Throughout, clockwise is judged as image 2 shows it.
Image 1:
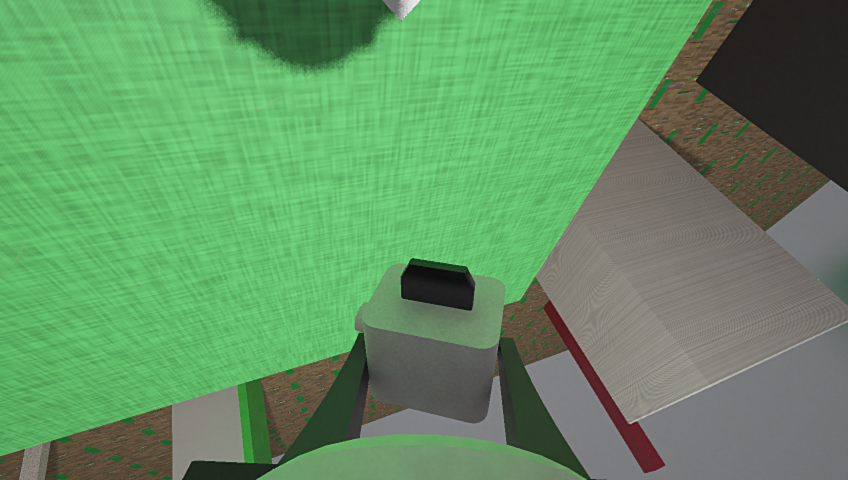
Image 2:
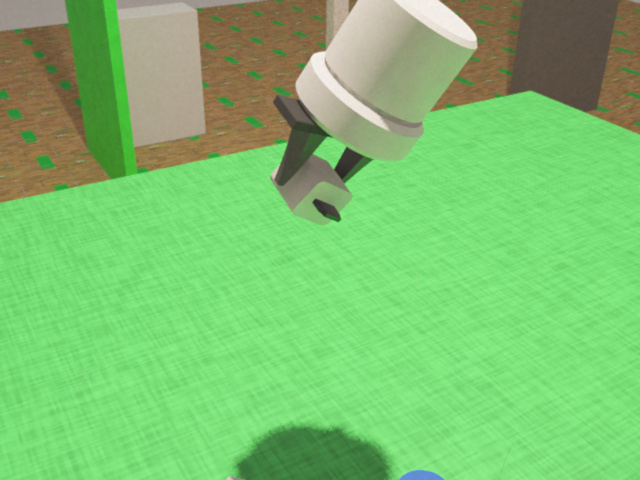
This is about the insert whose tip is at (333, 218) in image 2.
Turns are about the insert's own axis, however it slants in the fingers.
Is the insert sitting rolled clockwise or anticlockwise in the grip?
Clockwise

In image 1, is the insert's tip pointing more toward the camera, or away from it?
Toward
